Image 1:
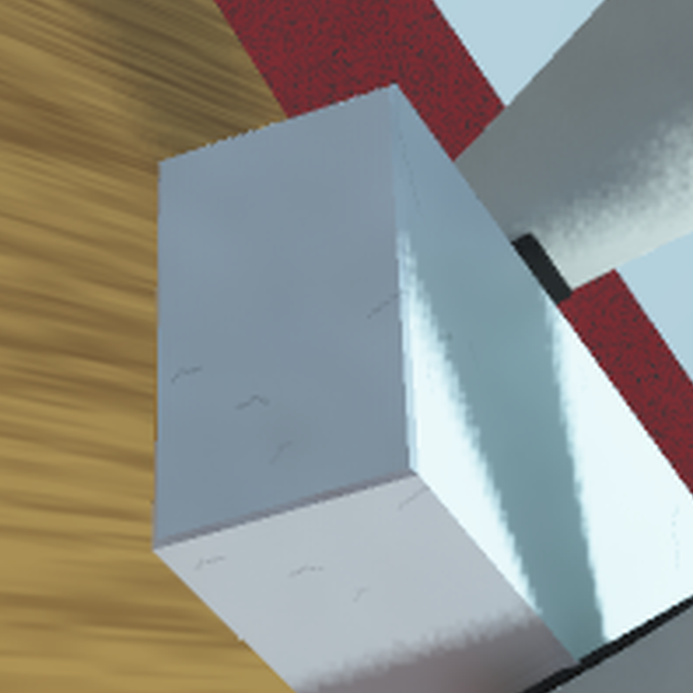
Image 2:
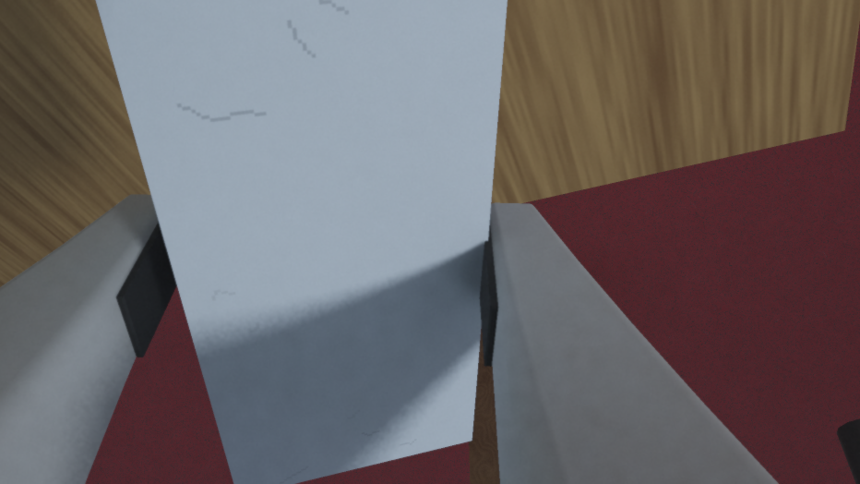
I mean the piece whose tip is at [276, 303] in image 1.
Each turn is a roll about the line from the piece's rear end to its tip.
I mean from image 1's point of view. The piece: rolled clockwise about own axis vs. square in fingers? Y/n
yes

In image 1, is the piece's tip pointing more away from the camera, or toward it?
toward
